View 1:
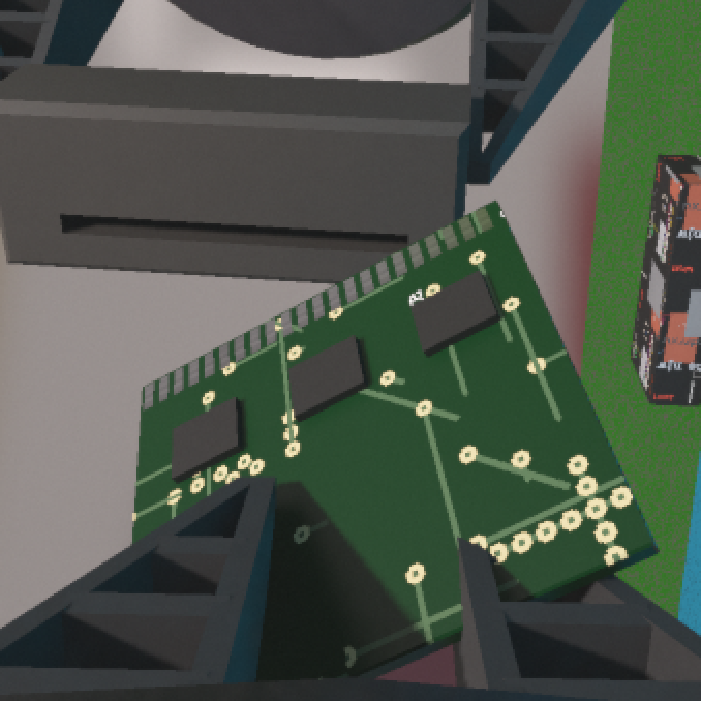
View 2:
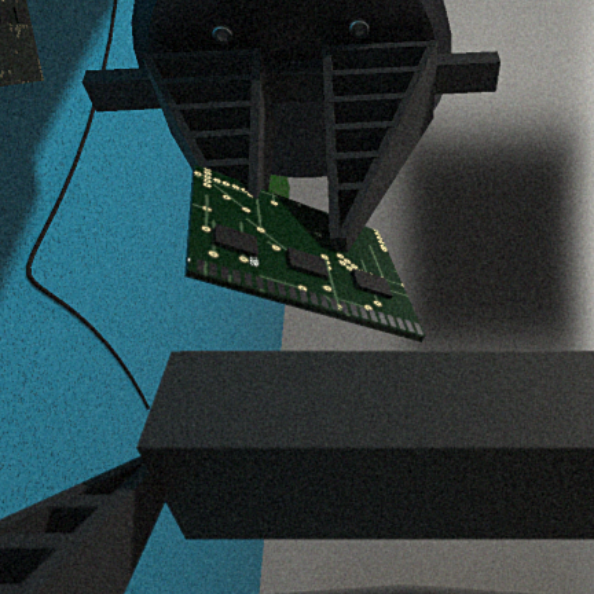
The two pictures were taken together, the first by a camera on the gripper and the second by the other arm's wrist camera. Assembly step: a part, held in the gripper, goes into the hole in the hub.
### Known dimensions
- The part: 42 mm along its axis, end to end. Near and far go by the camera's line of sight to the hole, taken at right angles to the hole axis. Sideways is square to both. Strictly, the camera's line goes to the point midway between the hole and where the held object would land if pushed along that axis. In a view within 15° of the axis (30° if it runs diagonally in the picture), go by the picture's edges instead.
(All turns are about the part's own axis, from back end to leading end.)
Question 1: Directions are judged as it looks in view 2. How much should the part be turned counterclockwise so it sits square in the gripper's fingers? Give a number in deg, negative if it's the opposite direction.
30
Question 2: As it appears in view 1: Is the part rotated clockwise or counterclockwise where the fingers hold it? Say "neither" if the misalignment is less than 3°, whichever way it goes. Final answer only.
counterclockwise
